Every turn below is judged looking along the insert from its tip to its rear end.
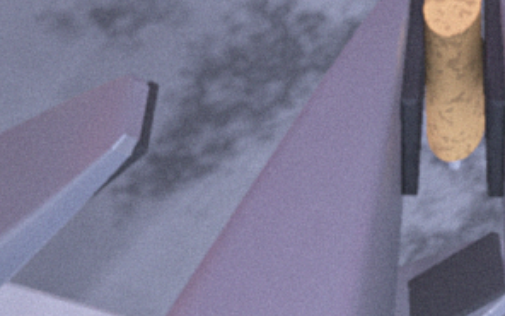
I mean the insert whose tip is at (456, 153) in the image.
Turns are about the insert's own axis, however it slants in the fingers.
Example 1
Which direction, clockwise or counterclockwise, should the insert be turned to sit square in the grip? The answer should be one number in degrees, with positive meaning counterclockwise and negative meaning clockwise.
-11
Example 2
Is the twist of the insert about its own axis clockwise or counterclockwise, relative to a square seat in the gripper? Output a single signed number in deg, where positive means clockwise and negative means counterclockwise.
-11
